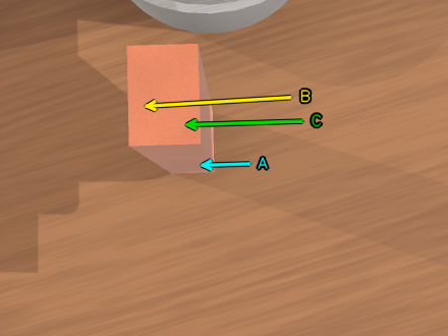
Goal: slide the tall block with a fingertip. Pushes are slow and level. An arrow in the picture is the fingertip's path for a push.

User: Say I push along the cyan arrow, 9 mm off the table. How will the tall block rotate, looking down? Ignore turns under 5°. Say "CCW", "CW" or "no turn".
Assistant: CW
